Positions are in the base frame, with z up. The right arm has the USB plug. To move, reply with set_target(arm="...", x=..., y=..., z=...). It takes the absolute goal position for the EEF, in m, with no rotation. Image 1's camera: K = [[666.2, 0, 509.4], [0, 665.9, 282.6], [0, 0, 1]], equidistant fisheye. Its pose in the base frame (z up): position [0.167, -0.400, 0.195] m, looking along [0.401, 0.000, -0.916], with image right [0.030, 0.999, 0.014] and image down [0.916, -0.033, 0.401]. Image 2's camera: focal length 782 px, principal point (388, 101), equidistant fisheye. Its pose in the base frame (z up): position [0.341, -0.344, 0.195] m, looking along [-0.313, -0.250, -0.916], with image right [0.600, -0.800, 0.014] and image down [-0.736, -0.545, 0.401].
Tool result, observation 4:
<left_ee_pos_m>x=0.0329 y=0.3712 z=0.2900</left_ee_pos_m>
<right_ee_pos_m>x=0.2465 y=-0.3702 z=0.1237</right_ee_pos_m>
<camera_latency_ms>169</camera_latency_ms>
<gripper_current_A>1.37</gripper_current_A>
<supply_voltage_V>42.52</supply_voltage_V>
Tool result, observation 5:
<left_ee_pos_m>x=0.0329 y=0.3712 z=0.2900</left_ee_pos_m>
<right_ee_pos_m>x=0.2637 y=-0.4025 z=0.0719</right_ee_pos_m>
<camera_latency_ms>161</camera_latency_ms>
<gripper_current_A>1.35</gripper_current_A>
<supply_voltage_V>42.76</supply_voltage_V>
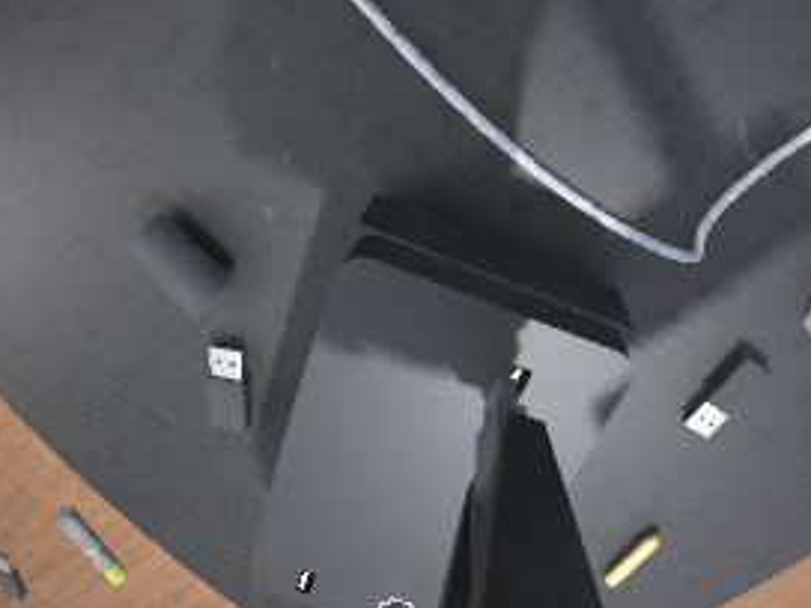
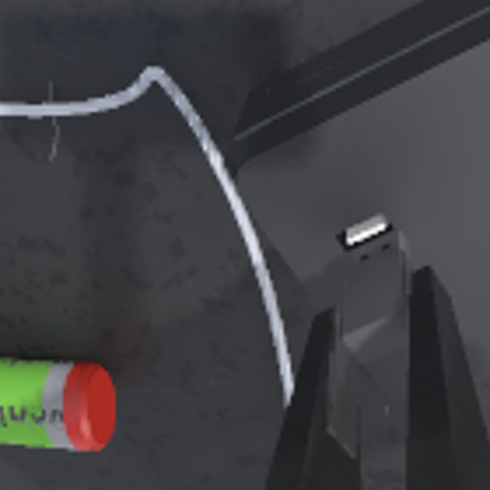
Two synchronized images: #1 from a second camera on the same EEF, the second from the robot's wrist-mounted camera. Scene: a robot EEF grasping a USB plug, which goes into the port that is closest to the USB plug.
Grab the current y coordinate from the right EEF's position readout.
-0.4025
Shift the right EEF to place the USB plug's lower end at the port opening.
set_target(arm="right", x=0.2634, y=-0.3985, z=0.0695)
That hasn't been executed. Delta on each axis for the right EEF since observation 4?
x=0.0172 y=-0.0323 z=-0.0518
